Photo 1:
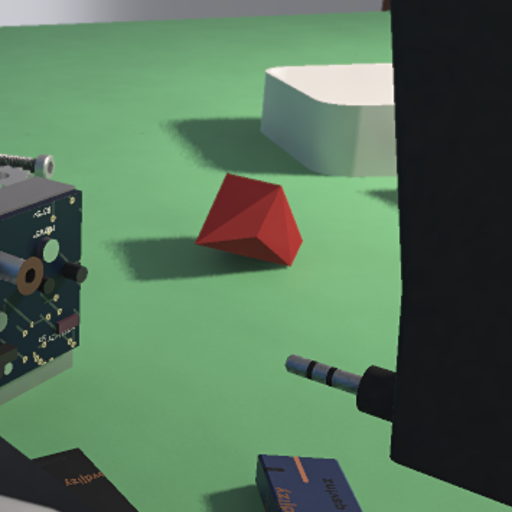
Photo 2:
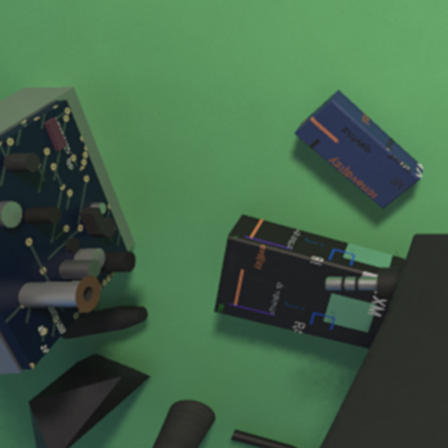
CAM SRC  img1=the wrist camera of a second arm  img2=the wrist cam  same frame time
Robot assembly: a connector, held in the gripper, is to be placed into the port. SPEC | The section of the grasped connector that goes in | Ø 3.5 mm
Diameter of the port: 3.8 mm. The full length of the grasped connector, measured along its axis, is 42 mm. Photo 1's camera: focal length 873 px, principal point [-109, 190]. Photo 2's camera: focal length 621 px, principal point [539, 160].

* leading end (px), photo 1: [288, 362]
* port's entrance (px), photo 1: [30, 276]
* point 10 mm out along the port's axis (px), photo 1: [63, 288]
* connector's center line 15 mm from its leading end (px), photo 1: [373, 390]
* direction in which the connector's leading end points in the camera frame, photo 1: [-0.63, -0.17, 0.75]
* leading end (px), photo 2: [326, 283]
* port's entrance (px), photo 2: [88, 293]
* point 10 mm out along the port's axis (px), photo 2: [127, 292]
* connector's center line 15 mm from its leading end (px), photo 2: [384, 283]
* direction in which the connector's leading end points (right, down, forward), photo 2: [-1.00, 0.00, 0.00]
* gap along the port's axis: 61.5 mm
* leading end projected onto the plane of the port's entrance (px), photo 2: [83, 289]
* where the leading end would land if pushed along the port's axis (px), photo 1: [36, 270]

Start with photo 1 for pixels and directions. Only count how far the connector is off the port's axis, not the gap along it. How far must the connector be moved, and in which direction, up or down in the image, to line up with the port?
1.7 mm down

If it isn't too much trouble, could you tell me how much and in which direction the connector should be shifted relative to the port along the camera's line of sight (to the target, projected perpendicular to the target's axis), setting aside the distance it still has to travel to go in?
1.4 mm toward the camera

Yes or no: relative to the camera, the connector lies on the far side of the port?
Yes

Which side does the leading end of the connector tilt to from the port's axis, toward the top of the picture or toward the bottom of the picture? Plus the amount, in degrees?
down, 2°

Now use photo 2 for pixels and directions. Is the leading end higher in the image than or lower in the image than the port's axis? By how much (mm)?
higher, 1.1 mm

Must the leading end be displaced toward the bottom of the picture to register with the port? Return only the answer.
yes
